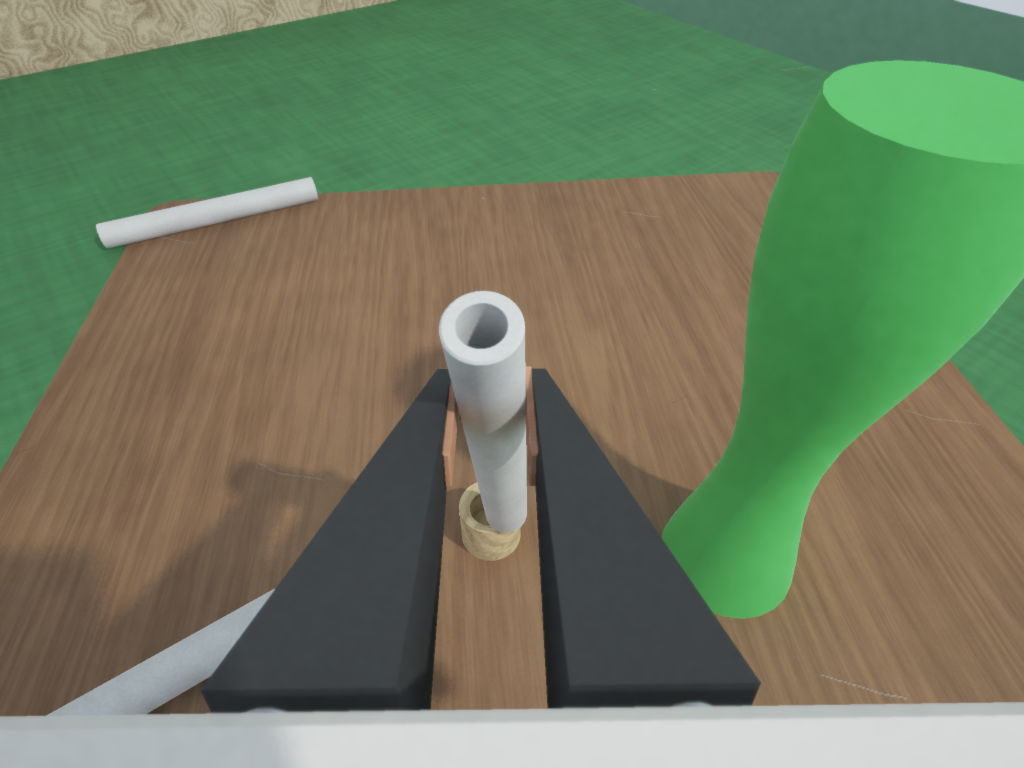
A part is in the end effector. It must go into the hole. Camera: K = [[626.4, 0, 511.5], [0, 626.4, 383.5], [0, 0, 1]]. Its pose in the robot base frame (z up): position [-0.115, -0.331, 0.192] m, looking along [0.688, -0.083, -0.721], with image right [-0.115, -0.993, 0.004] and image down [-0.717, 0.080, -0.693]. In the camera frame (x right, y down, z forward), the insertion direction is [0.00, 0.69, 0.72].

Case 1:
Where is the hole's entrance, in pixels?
[490, 505]
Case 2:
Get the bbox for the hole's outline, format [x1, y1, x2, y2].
[469, 488, 510, 523]
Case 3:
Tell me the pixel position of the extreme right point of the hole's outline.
[510, 504]
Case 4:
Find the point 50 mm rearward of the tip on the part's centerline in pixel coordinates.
[499, 460]
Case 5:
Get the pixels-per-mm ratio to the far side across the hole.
2.6
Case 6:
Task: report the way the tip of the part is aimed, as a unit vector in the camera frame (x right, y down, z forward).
[0.02, 0.43, 0.90]
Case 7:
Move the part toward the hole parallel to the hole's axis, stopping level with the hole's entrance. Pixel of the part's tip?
[506, 519]
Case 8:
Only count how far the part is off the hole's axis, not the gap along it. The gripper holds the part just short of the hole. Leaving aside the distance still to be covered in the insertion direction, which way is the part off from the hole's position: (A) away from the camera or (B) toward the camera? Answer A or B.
B
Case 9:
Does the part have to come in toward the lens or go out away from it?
out
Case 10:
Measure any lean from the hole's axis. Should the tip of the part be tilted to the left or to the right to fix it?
The tip should be tilted to the left.
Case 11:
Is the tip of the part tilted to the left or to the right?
The tip is tilted to the right.
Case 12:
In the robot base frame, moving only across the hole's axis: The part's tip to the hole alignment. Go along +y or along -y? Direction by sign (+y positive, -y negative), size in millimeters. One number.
+5
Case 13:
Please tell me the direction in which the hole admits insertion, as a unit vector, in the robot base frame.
[0.00, 0.00, -1.00]
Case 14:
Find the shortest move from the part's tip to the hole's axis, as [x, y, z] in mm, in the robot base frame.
[5.9, 4.6, 0.0]
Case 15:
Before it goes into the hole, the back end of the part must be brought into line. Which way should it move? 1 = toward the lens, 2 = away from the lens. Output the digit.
2
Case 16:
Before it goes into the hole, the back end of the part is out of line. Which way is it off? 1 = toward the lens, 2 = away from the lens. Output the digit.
1
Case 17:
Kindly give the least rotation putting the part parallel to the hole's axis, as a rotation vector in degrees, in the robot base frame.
[4, 18, 0]
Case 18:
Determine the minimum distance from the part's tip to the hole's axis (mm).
8 mm
